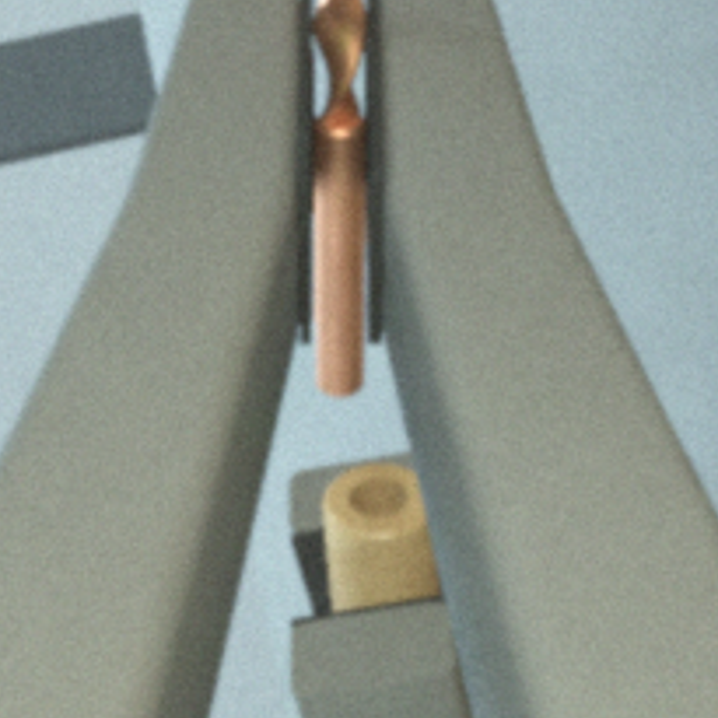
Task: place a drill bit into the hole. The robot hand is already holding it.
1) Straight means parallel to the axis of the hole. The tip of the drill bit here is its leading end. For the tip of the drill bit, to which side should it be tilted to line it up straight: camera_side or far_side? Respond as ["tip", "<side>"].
["tip", "camera_side"]
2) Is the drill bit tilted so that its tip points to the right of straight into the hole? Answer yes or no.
no
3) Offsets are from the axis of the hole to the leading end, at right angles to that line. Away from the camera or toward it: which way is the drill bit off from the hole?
toward
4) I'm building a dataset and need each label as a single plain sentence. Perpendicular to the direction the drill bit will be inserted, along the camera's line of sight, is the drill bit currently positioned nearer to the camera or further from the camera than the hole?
It is positioned nearer to the camera.
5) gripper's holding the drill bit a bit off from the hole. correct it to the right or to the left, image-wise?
to the right
